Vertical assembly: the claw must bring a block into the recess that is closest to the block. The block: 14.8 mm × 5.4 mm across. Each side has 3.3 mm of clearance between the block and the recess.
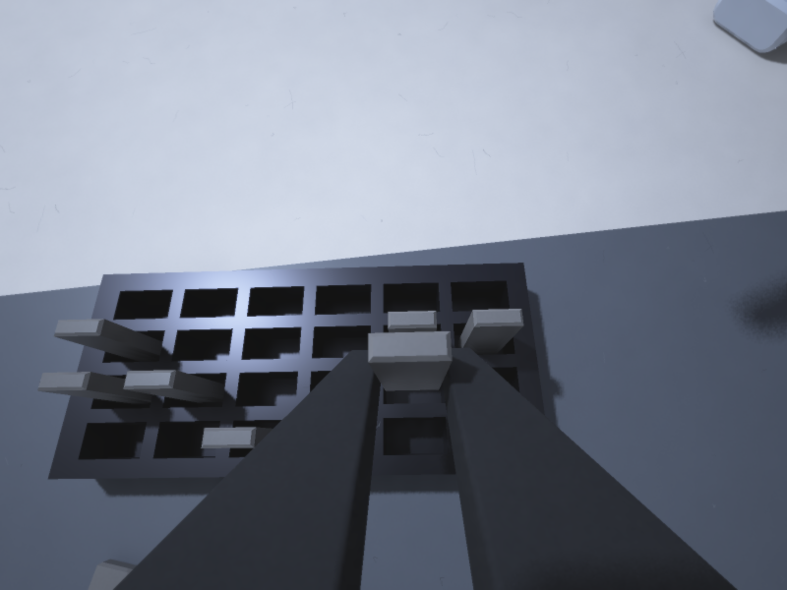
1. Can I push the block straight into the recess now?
Yes. It's lined up and straight, so push it straight in.
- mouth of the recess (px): x=413, y=386
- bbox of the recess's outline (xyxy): [383, 368, 444, 404]
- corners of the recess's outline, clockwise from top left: x=383, y=369, x=443, y=368, x=444, y=403, x=383, y=404
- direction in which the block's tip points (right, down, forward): [0.04, 0.34, 0.94]
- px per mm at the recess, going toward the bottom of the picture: 2.9

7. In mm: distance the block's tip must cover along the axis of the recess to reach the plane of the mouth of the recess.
Can't tell exactly from nearly end-on: probably 17 to 32 mm. A look from the side would settle it.
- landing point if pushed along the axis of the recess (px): x=412, y=392
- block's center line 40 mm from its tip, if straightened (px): x=411, y=349
